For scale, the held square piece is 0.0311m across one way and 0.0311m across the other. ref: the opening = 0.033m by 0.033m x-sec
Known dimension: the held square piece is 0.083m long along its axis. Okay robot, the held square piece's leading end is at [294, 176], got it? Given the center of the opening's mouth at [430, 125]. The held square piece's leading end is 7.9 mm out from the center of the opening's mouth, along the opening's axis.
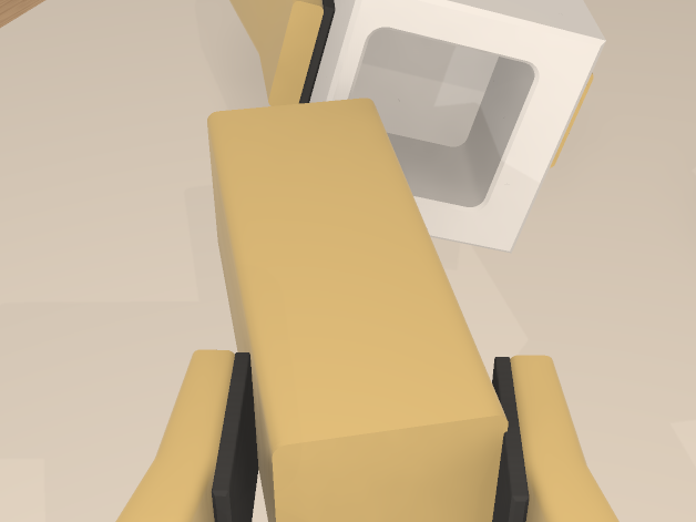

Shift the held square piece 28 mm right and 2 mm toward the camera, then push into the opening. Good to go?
Not yet. Tilt the held square piece's back end 7° left and 3° toward the camera, pivoting on its leading end. Twist it 16° clockwise, as seen from its back end. Then make that move, and slide it straight in.
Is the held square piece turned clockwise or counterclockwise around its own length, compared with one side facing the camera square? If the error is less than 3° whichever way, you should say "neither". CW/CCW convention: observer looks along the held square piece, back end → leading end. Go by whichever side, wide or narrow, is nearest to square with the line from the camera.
Clockwise
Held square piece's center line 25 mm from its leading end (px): [316, 254]
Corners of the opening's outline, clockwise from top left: [373, 27], [540, 68], [480, 211], [326, 179]
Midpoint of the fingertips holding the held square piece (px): [371, 414]
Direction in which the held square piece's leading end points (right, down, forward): [-0.20, -0.65, 0.73]
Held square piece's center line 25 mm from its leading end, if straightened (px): [297, 251]
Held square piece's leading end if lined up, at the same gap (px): [435, 145]
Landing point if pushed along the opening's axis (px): [292, 155]
